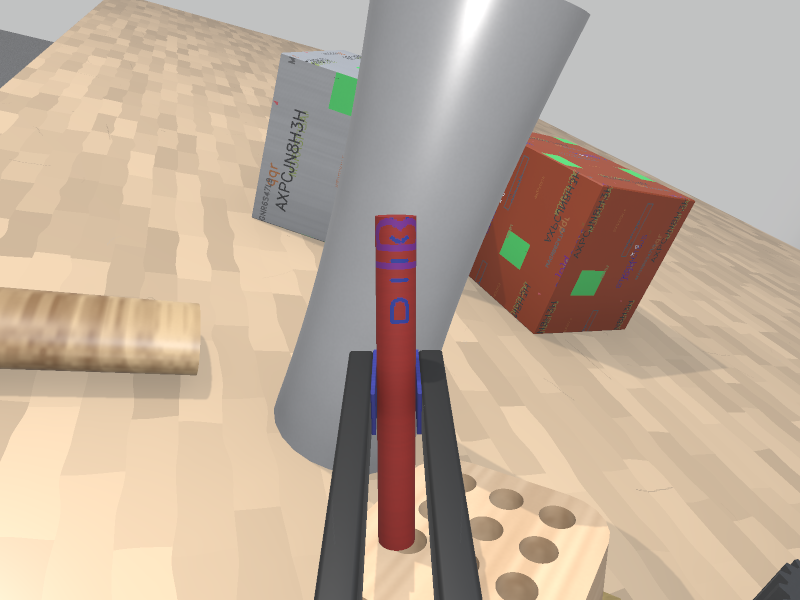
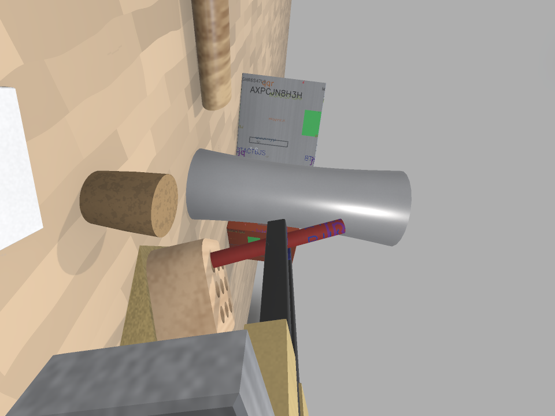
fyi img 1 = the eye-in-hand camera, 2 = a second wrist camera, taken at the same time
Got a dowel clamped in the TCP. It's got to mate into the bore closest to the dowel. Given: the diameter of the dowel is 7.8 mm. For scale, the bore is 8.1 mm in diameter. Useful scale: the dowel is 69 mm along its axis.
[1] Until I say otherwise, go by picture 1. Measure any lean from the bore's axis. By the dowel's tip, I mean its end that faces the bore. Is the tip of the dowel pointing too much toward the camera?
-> Yes
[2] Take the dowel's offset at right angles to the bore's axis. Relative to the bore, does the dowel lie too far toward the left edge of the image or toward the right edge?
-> It lies too far toward the left edge.
